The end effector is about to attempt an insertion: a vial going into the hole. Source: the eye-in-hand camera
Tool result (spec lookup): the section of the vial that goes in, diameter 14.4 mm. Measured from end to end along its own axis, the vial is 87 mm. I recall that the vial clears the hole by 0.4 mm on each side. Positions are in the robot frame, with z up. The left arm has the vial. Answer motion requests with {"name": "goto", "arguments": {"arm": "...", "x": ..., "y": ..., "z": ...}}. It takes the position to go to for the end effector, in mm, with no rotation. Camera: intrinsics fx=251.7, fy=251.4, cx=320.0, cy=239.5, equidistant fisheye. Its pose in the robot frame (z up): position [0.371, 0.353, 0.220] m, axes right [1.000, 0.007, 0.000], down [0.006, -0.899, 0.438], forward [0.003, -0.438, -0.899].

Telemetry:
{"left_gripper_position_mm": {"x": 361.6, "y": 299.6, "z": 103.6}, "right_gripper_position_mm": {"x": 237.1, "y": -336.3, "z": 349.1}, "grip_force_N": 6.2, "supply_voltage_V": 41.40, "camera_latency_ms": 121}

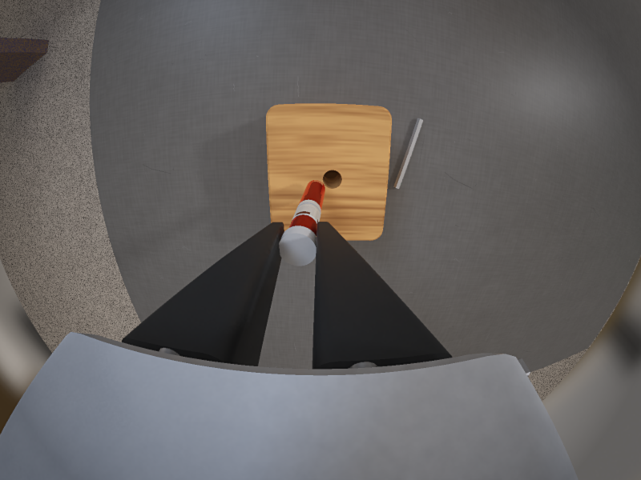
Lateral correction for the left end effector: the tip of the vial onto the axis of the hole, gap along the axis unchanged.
{"name": "goto", "arguments": {"arm": "left", "x": 374.3, "y": 304.9, "z": 103.6}}

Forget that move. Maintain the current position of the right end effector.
{"name": "goto", "arguments": {"arm": "right", "x": 237.1, "y": -336.3, "z": 349.1}}
